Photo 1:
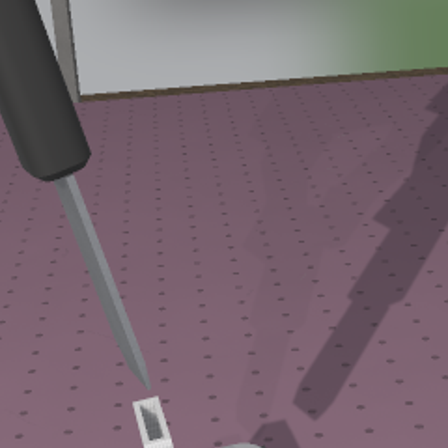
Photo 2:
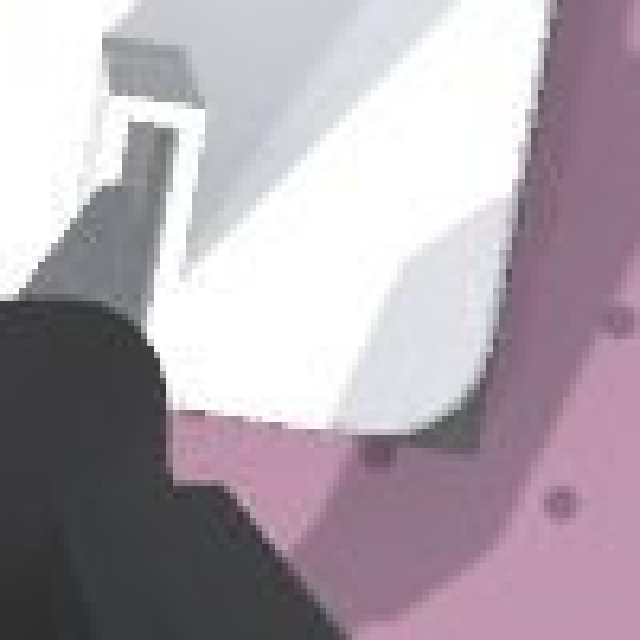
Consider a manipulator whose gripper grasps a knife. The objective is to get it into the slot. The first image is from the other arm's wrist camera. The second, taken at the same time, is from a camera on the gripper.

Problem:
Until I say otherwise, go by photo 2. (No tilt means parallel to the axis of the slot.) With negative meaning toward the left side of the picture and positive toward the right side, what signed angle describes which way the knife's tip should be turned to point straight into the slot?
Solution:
-6°

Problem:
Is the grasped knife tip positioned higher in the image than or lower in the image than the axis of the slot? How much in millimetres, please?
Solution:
0 mm

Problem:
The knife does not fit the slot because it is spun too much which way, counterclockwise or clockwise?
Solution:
counterclockwise

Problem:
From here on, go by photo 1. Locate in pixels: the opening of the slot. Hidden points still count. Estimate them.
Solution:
(151, 419)

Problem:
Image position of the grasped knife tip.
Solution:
(140, 378)

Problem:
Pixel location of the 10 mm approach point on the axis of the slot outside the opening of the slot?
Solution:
(142, 384)

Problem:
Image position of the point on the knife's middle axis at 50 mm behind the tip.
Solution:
(68, 191)

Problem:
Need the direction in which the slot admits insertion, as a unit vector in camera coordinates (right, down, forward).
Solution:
[0.18, 0.87, 0.46]

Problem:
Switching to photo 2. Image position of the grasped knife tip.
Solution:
(132, 303)

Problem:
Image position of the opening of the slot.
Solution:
(131, 265)

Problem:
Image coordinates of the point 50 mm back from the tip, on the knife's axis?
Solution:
(47, 460)

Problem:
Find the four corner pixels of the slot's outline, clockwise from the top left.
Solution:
(128, 119), (181, 127), (134, 409), (81, 400)

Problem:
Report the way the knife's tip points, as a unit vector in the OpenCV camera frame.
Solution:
[0.20, -0.09, 0.98]

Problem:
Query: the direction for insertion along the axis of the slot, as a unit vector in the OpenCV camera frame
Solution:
[0.09, -0.11, 0.99]

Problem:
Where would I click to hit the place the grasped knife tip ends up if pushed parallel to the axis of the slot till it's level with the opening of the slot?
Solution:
(128, 271)

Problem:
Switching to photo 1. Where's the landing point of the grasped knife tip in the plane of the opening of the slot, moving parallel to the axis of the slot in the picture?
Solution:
(150, 421)
